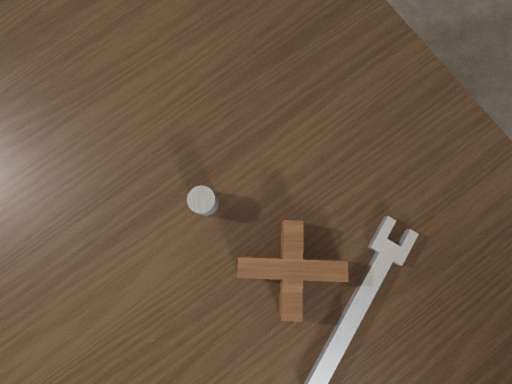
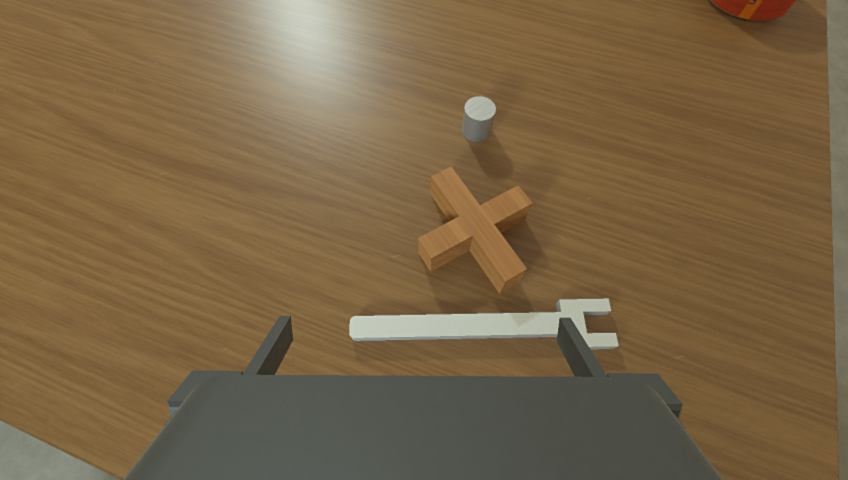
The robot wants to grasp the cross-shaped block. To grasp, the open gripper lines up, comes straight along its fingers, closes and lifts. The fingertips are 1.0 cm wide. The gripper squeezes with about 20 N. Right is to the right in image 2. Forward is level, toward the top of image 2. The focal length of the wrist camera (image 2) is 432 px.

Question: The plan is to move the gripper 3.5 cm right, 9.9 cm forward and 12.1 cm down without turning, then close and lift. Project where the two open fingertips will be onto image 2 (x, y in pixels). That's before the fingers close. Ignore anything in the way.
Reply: (404, 233) and (541, 234)

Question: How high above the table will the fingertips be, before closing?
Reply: 1.3 cm

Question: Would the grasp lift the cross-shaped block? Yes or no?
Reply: Yes

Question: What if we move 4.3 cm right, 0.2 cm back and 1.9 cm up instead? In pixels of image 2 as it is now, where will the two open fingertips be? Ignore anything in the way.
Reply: (405, 318) and (703, 320)

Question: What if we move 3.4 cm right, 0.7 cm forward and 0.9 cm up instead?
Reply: (381, 302) and (655, 304)

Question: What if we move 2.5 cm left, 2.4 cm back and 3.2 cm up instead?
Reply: (159, 383) and (511, 385)

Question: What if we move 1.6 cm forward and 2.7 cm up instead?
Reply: (276, 258) and (573, 260)

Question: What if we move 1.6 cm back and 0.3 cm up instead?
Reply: (283, 370) and (566, 372)

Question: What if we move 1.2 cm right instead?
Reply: (324, 327) and (589, 328)

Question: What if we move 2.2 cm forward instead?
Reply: (299, 272) and (550, 273)

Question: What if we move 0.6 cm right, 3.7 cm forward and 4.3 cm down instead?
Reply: (338, 274) and (536, 275)
